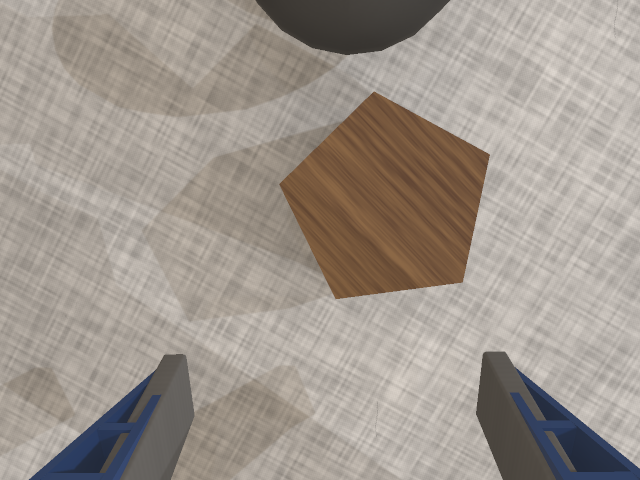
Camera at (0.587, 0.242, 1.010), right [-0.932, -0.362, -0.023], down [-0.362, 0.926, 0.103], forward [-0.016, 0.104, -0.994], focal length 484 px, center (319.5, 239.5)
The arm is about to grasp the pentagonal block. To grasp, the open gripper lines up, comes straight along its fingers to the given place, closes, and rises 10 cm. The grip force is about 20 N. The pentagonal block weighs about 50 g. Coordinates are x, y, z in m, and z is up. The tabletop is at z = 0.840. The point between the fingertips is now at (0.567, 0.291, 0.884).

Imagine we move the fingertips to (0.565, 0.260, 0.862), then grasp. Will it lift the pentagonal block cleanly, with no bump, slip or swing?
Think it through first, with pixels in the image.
Open fingertips: (249, 272) and (502, 269)
Their height above the table: 0.022 m
Way in: clear.
The fingers overlap it by 0.018 m from their tips.
Width at the pads: 0.042 m
Once gripped, the pads press on it about 20° from head-on.
Weight: about 50 g
Center of mass: (380, 201)
The pads can hold that.
Answer: Yes.

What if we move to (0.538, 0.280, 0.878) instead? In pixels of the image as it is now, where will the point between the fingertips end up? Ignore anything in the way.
(444, 378)

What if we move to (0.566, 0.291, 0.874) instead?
(335, 371)

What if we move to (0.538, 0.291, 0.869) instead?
(422, 399)
